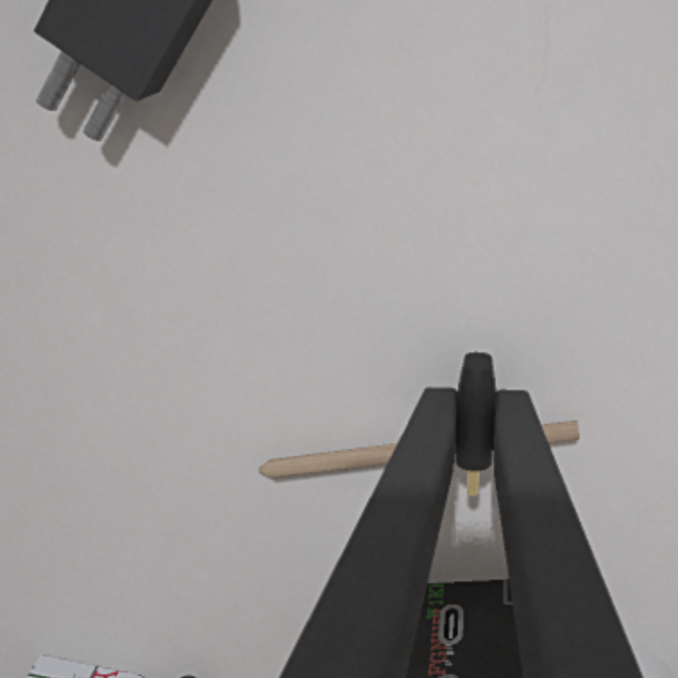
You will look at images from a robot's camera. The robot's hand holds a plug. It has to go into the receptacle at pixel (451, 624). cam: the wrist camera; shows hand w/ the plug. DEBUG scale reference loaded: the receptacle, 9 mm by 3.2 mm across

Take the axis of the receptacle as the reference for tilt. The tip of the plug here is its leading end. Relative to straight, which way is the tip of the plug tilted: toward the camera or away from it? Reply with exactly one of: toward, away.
toward
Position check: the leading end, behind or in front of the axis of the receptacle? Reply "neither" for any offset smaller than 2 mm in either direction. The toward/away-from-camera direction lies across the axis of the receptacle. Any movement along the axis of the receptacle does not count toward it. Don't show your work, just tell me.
neither
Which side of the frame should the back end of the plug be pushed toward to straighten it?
Left
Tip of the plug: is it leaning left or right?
Left.
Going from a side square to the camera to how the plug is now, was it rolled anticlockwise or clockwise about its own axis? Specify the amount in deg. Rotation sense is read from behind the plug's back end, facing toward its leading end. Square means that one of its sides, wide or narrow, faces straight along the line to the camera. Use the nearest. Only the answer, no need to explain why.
0.0°
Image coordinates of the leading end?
[472, 485]
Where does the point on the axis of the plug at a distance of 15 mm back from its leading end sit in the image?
[475, 421]
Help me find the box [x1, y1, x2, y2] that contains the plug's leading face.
[466, 475, 479, 496]
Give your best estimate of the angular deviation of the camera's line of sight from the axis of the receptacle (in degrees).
41.3
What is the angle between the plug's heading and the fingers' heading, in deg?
90.0
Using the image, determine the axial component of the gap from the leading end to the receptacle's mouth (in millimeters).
38.1
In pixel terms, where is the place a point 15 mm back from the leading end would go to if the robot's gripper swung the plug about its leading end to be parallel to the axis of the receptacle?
[468, 426]
